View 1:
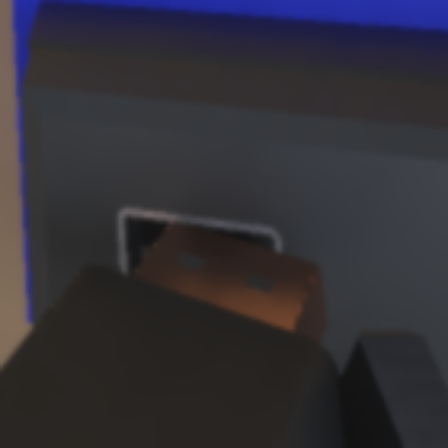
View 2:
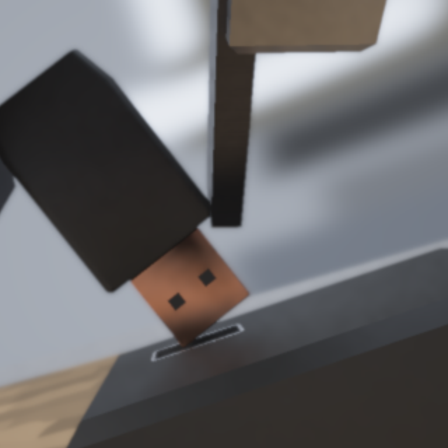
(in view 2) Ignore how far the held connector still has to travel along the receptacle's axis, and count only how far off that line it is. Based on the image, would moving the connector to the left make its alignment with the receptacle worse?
No
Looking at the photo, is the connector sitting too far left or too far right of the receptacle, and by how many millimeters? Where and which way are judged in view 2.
Too far right, 3.6 mm
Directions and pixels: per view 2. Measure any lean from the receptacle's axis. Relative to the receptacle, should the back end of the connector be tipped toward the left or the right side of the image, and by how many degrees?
Toward the right side, 20.2 degrees
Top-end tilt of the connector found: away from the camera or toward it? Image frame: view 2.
The top end is tilted 3.1° toward the camera.
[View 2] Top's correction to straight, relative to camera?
3.1° away from the camera.
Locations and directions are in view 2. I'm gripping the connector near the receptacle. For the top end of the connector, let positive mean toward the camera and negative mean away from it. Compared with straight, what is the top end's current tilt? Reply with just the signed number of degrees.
3.1
